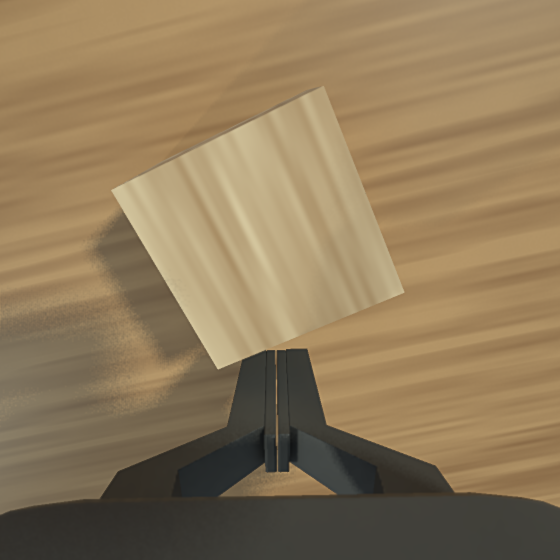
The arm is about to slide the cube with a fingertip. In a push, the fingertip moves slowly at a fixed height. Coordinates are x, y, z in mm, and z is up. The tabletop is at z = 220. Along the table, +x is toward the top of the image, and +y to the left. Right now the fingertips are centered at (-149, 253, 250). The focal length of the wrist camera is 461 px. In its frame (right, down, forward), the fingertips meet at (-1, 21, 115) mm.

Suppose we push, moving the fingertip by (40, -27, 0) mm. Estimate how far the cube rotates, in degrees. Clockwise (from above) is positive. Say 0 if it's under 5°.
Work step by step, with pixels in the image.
The push goes from (276, 365) to (398, 206).
In the image, it goes mostly up.
The center of mass is at (266, 217). Projected to the push's height, it's at (265, 226).
The push's line passes right of the center of mass.
Pushing up, right of the center of mass, turns it counterclockwise.
Answer: -25

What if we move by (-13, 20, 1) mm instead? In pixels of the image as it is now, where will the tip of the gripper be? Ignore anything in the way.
(197, 411)
